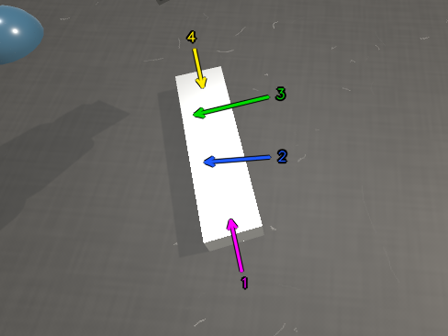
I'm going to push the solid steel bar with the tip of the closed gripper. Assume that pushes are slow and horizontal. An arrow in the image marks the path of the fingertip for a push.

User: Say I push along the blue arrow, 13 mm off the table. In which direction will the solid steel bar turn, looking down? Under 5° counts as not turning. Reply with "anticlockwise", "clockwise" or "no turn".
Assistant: clockwise
